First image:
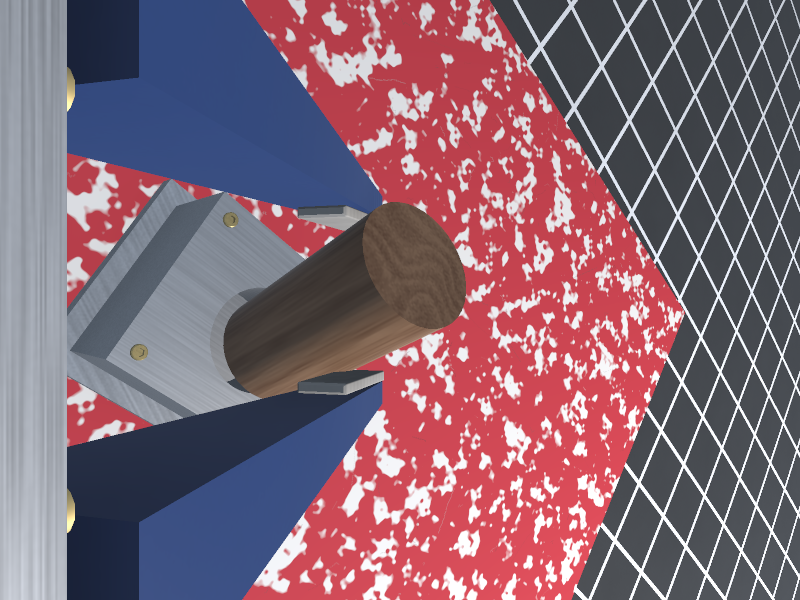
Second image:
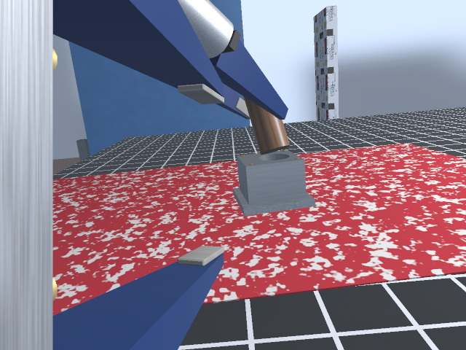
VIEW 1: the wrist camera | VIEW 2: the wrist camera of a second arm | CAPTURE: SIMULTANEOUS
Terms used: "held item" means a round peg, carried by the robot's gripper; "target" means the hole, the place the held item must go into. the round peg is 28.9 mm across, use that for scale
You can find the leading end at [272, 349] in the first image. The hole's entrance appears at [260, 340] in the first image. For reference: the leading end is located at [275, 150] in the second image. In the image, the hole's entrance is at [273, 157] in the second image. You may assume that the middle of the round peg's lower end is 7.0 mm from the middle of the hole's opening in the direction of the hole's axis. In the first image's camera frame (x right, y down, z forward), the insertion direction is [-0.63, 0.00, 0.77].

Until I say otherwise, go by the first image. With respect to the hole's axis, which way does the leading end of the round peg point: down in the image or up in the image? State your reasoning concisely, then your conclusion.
Leading end at [272, 349]
50 mm back along its center line: [387, 281]
If it were straight, that would be at [385, 363]
The difference has a component of 82.4 px up in the image
At about 4.61 px/mm, that's 82.4 / 4.61 = 17.9 mm
Its tail end leans asin(17.9 / 50) = 21° that way, so its leading end points down in the image
=> down
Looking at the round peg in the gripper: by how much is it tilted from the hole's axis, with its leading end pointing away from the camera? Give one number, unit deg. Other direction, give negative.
-1
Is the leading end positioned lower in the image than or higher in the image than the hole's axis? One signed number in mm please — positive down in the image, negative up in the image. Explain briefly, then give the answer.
Leading end at [272, 349], hole at [260, 340]
Gap along the axis ≈ 7.0 mm
Pushed straight in, it lands at [260, 348]
Its miss has a component of 7.6 px down in the image
Scale that way ≈ 3.57 px/mm
Offset = 7.6 / 3.57 = 2.1 mm
=> 2.1
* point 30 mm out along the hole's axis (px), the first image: [317, 346]
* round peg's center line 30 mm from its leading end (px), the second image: [266, 119]
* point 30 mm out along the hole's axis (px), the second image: [272, 125]
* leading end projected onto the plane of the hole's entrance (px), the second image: [275, 157]
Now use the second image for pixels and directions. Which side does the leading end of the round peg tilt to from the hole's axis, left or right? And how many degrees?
right, 13°
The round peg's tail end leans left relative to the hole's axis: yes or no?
yes
